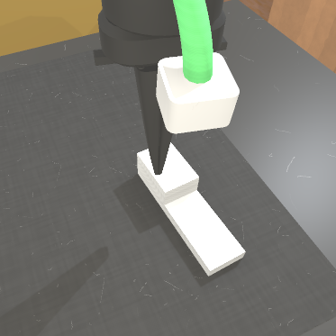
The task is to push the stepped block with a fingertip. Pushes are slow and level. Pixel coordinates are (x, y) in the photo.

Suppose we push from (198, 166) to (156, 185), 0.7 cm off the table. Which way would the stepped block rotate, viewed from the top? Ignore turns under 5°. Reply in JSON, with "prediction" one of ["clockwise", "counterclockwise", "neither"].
{"prediction": "counterclockwise"}

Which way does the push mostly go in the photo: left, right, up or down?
left
